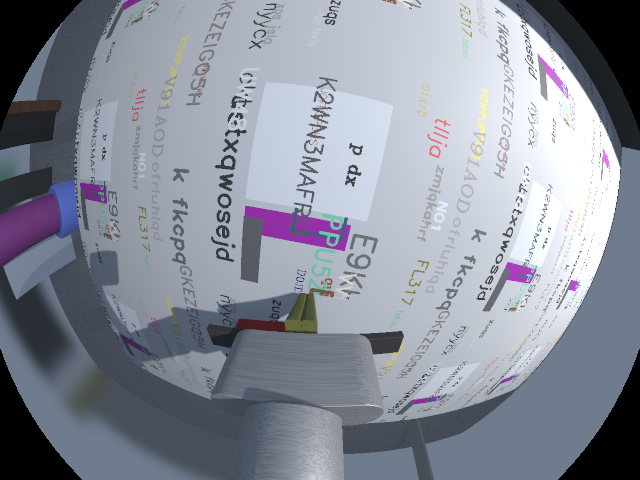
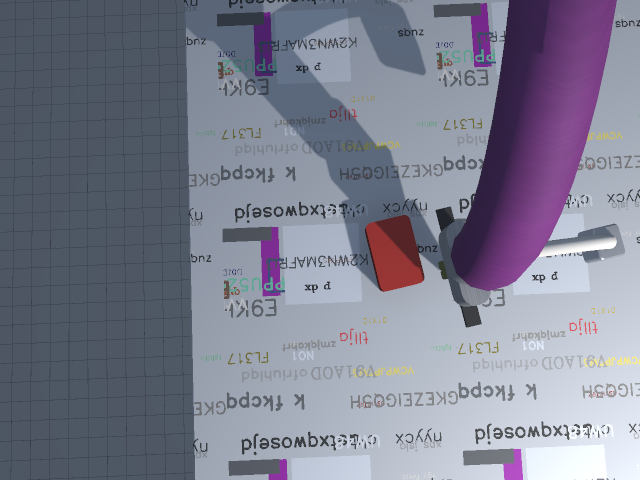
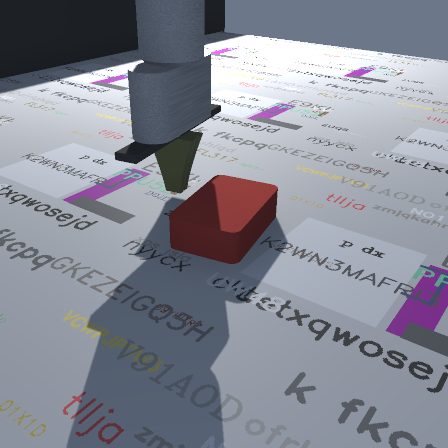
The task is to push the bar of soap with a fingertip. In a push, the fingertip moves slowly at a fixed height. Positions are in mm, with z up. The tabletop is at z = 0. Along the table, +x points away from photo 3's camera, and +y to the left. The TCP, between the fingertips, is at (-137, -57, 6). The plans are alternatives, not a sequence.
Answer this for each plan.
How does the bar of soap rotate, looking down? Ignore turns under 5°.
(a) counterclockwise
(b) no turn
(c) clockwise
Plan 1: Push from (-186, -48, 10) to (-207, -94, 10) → a
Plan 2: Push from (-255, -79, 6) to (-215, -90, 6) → b
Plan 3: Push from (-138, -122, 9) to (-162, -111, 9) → b
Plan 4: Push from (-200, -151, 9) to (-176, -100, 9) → a
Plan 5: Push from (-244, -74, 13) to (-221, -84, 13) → b
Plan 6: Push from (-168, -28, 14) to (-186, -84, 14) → b
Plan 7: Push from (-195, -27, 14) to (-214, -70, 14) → a
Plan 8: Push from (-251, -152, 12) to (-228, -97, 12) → c
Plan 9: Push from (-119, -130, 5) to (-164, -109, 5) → b
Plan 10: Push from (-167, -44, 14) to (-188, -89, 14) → b
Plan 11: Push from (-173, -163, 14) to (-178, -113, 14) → a
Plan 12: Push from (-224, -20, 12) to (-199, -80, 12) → a
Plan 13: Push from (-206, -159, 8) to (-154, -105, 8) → a
